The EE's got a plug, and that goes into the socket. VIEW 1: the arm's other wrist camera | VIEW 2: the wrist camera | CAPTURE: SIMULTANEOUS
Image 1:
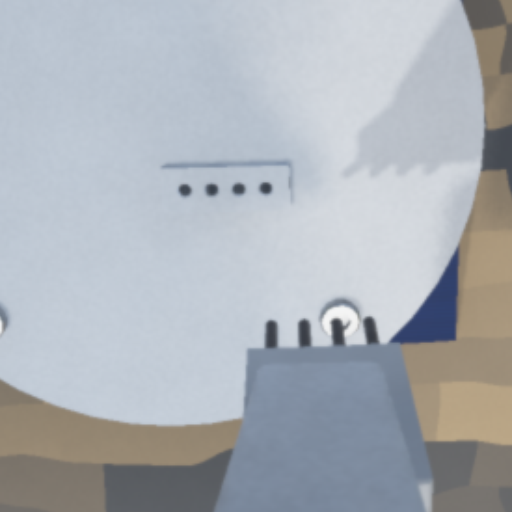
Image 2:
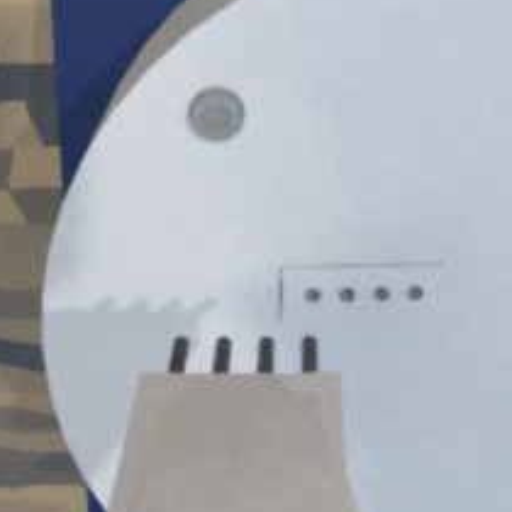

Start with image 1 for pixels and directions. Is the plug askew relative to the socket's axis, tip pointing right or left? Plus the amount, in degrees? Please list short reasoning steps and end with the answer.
Tip at [320, 323]
10 mm back along its center line: [324, 369]
If it were straight, that would be at [324, 369]
The difference has a component of 0.0 px left
At about 10.17 px/mm, that's 0.0 / 10.17 = 0.0 mm
Its rear end leans asin(0.0 / 10) = 0° that way
=> 0°

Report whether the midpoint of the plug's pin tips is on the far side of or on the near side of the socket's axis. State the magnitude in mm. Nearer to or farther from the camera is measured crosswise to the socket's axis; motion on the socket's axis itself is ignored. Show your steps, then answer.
Image 1: tip at [320, 323], socket at [225, 189]
Image 2: tip at [245, 343], socket at [364, 295]
Let g be the gap along the axis, d the offset away from image 1's camera, and s the offset to the right in image 1
s ≈ 11.5 mm
In image 1 it looks 12.8 mm out along the axis: 0.34 g + 0.93 d - 0.13 s = 12.8
In image 2 it looks 2.8 mm out along the axis: 0.43 g - 0.89 d - 0.16 s = 2.8
Solving: g = 24.3 mm, d = 6.5 mm
=> 6.5 mm to the far side

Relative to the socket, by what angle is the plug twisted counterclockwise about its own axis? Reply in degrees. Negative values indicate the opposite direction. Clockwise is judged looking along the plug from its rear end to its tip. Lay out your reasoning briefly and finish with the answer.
Across its tip, its midline runs from [265, 325] to [374, 321]
Matched to the socket, that would run from [265, 325] to [374, 321]
So it's rolled about 0°
=> 0
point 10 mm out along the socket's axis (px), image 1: [220, 217]
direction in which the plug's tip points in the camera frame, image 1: [-0.03, -0.18, 0.98]
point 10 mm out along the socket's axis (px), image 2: [369, 340]
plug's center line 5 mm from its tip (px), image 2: [242, 372]
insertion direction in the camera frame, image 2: [0.05, -0.18, 0.98]
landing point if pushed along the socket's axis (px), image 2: [254, 232]
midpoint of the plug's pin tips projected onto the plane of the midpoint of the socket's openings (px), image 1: [312, 239]
